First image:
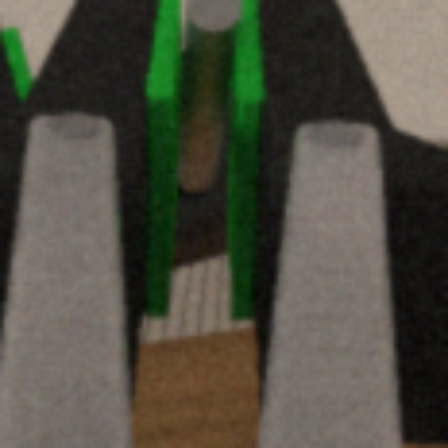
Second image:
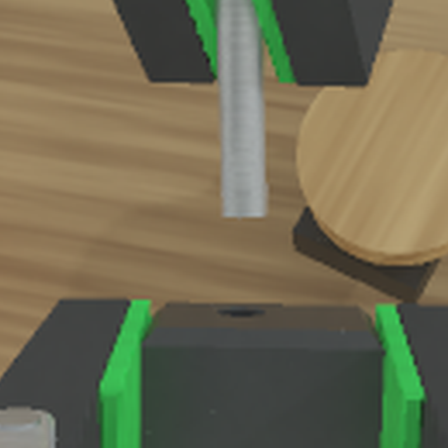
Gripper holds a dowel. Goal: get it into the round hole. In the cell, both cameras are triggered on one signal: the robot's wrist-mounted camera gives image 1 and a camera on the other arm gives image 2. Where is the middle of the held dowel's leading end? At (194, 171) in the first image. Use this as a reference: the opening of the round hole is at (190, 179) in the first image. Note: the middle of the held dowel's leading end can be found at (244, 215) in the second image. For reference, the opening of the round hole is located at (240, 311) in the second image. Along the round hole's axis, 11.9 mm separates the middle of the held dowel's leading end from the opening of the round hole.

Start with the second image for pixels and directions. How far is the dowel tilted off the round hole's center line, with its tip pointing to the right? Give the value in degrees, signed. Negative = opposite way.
2

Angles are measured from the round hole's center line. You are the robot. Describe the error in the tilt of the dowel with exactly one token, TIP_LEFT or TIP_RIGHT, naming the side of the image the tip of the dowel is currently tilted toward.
TIP_RIGHT

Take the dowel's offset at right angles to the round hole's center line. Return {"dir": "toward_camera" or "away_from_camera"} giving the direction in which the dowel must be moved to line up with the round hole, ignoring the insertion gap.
{"dir": "toward_camera"}

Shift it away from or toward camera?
Toward
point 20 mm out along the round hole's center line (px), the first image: (190, 130)
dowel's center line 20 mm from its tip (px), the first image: (201, 115)
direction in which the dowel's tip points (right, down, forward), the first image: [-0.05, 0.36, 0.93]
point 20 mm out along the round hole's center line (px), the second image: (242, 152)
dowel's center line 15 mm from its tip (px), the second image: (241, 93)
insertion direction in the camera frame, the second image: [-0.02, 0.96, 0.27]
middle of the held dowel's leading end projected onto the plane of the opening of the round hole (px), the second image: (243, 307)
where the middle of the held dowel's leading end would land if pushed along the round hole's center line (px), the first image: (194, 198)

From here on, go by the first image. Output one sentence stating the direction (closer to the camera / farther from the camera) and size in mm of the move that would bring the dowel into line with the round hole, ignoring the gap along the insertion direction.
Move it 3 mm farther from the camera.

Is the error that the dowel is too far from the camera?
No

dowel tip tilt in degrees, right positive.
-2

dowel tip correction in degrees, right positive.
2
